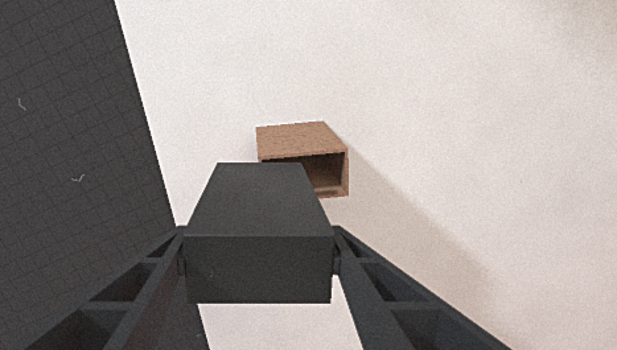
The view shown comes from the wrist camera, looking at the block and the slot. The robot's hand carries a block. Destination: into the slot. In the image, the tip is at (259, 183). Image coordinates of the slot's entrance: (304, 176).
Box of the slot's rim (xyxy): [261, 151, 345, 200]
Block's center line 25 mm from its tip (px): (259, 199)
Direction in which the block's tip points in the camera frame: [0.00, -0.31, 0.95]
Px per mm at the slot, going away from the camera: 2.1
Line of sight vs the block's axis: 14.3°
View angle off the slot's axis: 19.5°
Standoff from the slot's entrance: 3.2 mm
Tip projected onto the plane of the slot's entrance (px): (258, 181)
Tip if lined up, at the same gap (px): (305, 179)

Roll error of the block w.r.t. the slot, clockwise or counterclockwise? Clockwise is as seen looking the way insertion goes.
Clockwise

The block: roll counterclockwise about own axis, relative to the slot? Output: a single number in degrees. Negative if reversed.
-5.2

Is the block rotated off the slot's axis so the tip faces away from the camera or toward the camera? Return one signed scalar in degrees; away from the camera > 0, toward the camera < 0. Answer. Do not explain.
4.8
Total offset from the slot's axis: 20.9 mm
